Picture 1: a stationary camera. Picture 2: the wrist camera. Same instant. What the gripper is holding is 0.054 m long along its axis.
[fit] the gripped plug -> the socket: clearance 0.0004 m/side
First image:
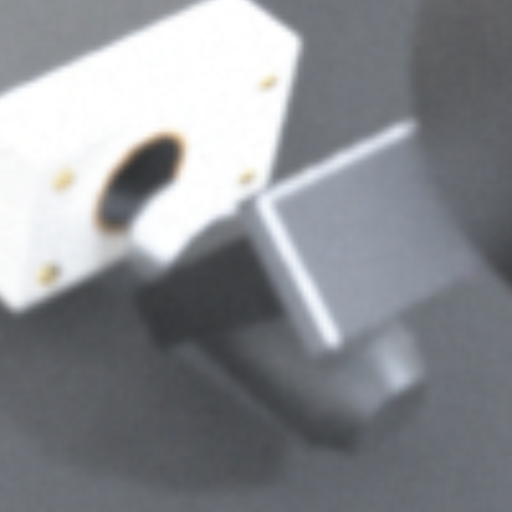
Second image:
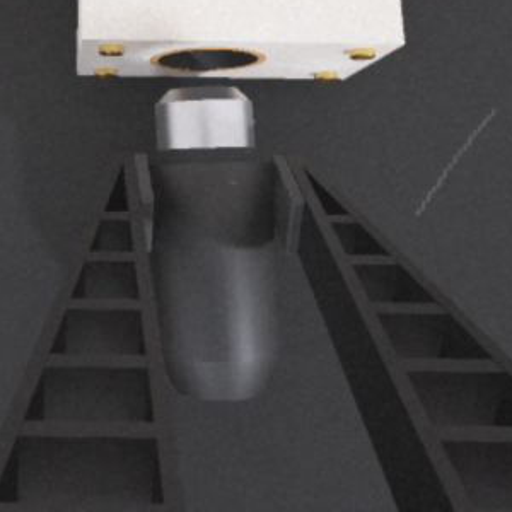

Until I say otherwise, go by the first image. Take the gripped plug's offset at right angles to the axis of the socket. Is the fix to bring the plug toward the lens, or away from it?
Toward the lens, 2.1 mm.

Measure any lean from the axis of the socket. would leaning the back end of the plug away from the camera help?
no

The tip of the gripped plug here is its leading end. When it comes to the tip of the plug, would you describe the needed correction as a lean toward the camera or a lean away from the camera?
Away

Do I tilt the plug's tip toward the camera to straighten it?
No.

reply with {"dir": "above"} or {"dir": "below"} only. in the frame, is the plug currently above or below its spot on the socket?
{"dir": "below"}
